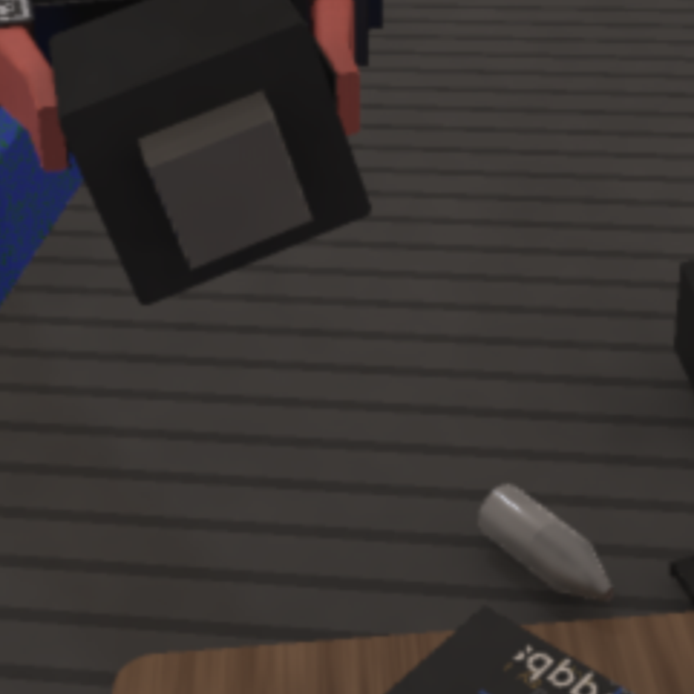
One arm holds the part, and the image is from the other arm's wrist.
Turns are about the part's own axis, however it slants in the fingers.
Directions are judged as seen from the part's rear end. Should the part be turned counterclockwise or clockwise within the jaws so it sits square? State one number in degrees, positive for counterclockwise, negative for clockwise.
+17
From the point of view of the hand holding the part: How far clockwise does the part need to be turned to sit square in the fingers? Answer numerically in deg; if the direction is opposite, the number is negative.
-17
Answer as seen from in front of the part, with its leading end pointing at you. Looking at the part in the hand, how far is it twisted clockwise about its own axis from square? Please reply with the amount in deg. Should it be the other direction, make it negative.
-17
